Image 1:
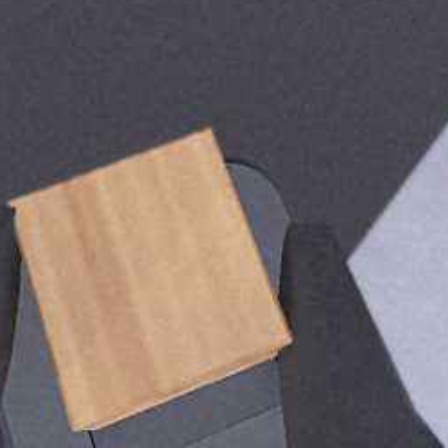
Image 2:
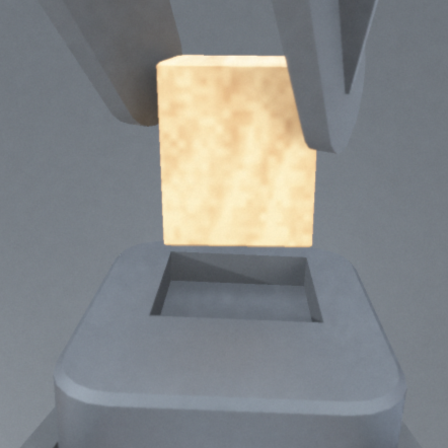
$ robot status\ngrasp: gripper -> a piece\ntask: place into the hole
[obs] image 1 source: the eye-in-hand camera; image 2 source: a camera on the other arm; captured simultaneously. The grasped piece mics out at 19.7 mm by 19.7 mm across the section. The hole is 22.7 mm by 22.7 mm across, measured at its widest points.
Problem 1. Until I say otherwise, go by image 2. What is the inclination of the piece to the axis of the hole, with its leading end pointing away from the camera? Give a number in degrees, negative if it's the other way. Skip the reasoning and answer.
0

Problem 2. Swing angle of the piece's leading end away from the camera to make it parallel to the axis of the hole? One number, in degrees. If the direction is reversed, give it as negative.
0

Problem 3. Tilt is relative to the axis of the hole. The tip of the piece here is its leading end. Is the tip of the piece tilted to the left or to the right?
The tip is tilted to the right.

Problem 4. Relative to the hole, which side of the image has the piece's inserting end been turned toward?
Right

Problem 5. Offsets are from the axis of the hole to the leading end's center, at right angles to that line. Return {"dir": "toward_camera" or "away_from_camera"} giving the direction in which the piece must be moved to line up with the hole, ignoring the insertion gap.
{"dir": "toward_camera"}

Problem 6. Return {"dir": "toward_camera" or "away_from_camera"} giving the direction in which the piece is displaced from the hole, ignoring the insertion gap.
{"dir": "away_from_camera"}

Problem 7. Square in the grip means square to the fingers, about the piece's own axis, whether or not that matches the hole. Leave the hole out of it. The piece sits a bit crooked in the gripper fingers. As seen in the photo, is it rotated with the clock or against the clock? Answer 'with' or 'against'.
against
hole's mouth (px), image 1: (165, 334)
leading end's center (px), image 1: (154, 299)
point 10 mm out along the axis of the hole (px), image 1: (166, 325)
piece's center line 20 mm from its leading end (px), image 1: (146, 274)
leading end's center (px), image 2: (239, 223)
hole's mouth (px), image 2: (237, 282)
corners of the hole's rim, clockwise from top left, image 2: (171, 251), (306, 257), (323, 322), (149, 315)
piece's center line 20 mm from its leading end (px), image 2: (240, 86)
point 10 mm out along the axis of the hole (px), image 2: (240, 218)
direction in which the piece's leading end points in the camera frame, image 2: [-0.01, 0.95, 0.32]
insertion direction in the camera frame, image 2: [-0.05, 0.95, 0.32]
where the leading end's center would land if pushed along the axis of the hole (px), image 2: (237, 274)
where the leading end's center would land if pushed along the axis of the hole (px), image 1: (155, 308)

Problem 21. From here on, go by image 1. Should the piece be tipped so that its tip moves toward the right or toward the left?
Its tip should move toward the left.

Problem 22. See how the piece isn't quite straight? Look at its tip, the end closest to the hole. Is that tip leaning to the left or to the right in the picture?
Right
